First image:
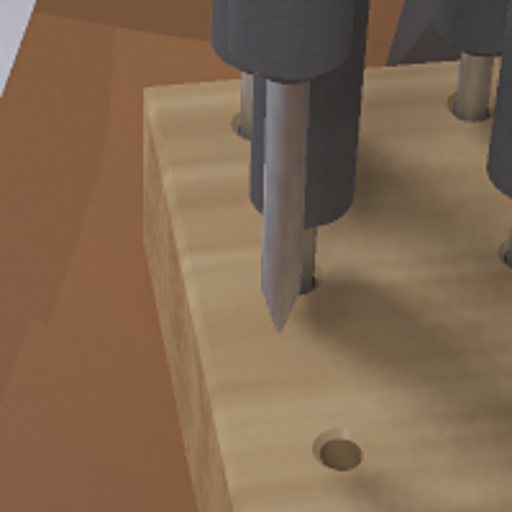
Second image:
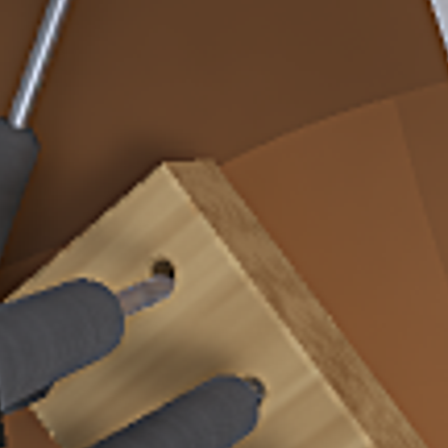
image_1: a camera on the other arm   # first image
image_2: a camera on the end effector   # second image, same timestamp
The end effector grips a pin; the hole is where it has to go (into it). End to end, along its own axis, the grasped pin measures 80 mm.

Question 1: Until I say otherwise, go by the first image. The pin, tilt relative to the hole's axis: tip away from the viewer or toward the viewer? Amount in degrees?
toward, 2 deg
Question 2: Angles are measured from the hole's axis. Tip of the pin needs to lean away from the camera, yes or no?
Yes
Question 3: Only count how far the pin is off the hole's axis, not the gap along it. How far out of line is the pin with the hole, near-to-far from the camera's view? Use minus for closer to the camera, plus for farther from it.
+2.5 mm
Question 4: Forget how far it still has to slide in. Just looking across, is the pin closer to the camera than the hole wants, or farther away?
farther away
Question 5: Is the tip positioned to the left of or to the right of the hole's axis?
left
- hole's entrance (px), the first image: (341, 449)
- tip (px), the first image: (279, 330)
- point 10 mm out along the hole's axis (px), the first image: (348, 369)
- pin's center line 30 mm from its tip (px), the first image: (289, 38)
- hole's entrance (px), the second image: (160, 273)
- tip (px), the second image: (174, 282)
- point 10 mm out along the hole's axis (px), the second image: (133, 281)
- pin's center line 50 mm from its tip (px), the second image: (1, 355)
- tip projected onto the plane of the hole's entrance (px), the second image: (202, 272)
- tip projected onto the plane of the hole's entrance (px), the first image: (274, 423)
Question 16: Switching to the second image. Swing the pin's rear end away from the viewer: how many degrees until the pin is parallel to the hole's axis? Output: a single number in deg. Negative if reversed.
1
